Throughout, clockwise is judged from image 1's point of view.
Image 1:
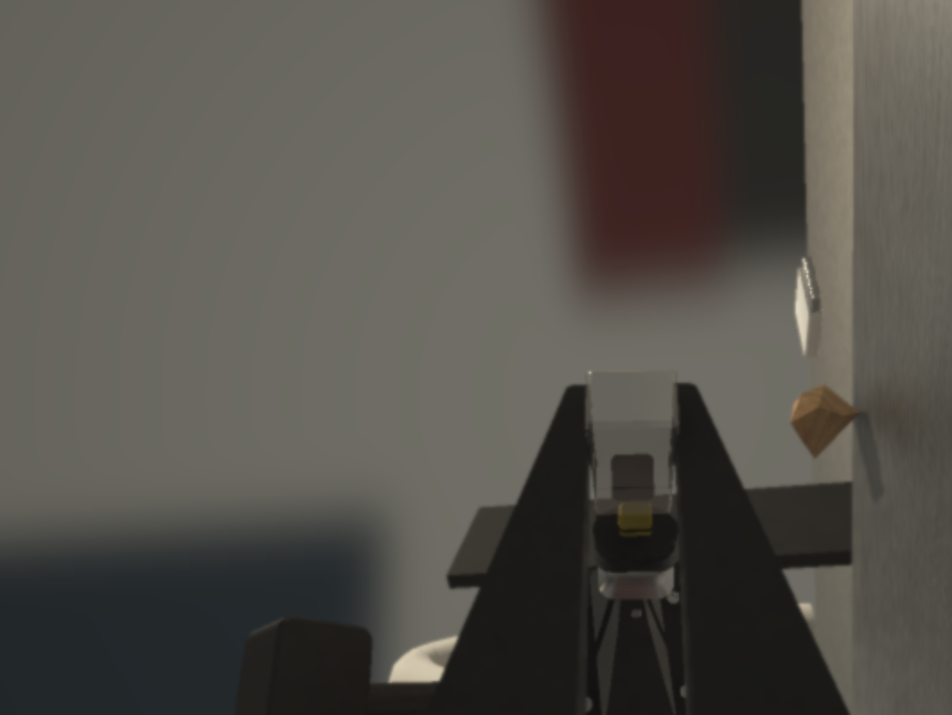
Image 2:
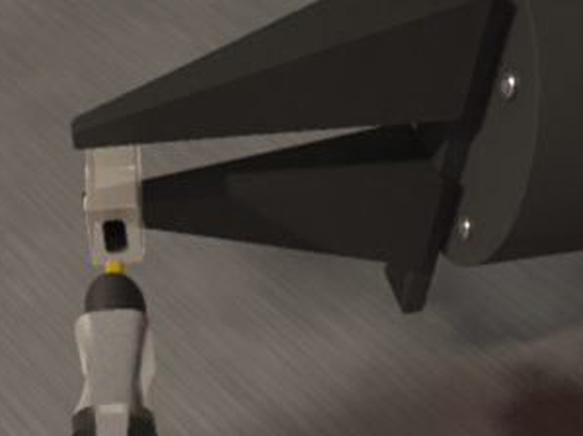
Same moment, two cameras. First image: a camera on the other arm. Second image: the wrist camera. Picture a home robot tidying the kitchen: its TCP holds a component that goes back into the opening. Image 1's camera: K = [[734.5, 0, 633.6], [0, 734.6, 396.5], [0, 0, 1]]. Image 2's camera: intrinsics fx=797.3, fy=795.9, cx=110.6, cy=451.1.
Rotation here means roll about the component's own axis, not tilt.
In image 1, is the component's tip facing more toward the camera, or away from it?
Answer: Toward

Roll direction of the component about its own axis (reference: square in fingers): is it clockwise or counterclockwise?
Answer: Clockwise
